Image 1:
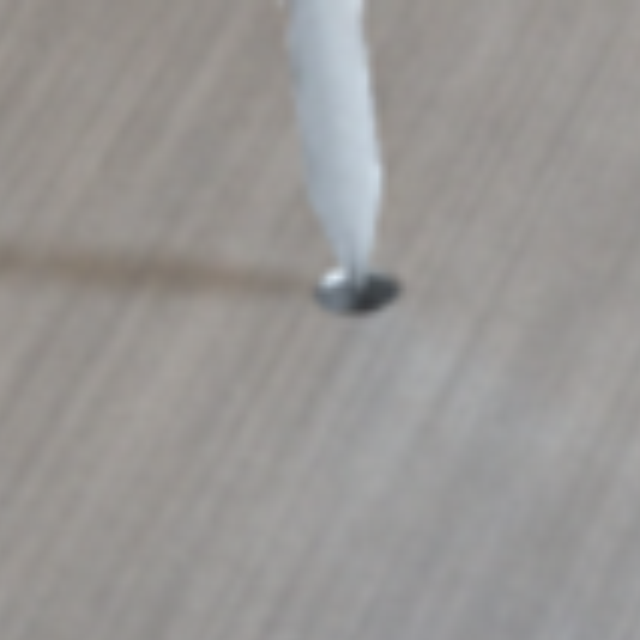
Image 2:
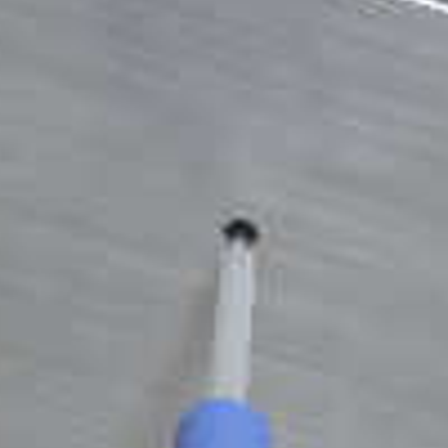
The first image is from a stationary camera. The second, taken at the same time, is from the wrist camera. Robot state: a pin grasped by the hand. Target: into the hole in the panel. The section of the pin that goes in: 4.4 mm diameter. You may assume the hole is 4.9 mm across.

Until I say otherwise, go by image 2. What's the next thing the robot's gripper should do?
It's lined up and straight, so guide it straight in.
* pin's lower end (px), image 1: (357, 289)
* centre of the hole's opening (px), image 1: (358, 291)
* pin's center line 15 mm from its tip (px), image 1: (327, 55)
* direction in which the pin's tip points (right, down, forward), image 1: [0.06, 0.73, 0.68]
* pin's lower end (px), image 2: (239, 236)
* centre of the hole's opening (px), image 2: (239, 236)
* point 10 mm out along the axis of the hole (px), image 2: (236, 280)
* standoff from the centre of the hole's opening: 0.2 mm
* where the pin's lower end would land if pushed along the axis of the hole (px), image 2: (239, 236)
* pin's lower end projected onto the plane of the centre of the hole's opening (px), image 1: (357, 291)
